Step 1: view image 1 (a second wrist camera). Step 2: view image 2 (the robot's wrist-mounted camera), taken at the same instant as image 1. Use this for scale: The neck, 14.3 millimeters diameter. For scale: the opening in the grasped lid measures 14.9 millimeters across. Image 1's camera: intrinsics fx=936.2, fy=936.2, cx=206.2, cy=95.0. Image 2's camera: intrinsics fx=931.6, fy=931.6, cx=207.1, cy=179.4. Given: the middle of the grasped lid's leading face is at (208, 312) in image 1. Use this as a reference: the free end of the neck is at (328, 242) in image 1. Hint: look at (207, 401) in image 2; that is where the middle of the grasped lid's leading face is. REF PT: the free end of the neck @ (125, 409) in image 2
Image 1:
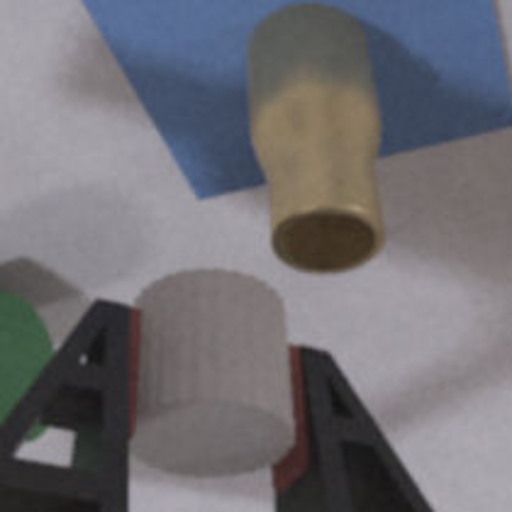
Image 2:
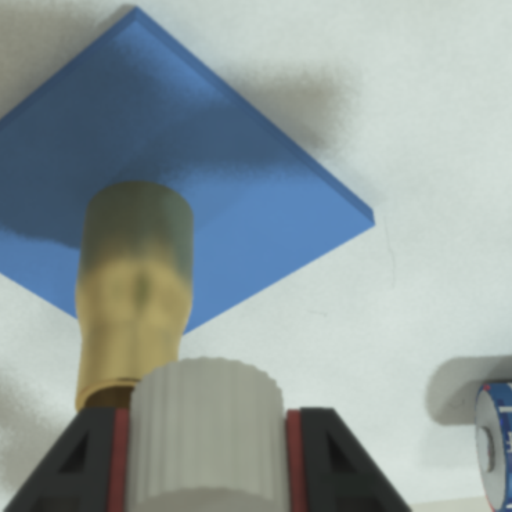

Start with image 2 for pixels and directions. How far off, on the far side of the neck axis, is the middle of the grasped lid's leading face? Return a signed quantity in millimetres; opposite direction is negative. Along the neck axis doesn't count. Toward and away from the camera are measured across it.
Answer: -12
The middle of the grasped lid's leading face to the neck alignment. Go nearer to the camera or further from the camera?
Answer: further
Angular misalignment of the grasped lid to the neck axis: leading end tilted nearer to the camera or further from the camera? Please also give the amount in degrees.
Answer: 0°
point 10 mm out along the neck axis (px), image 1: (336, 311)
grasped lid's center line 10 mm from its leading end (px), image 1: (208, 386)
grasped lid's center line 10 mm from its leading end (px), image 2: (207, 474)
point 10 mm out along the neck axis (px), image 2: (121, 475)
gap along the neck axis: 6 mm
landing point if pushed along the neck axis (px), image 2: (207, 360)
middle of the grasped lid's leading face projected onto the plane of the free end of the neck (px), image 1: (208, 272)
